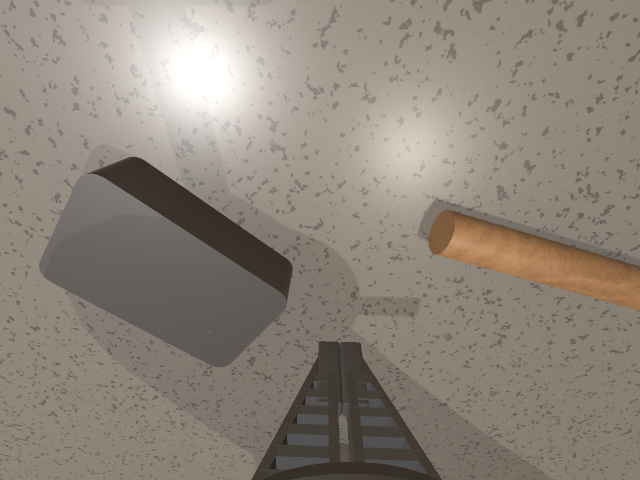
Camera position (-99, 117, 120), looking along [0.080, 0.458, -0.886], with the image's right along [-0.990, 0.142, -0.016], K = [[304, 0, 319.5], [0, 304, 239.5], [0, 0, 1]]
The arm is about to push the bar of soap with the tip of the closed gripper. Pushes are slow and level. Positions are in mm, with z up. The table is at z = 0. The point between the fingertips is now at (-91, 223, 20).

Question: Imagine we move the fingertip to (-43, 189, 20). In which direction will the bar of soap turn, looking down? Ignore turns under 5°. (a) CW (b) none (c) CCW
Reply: b

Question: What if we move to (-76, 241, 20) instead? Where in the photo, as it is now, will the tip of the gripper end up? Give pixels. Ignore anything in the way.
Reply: (313, 376)

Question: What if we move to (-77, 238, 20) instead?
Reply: (314, 370)

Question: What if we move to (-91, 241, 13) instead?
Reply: (342, 361)
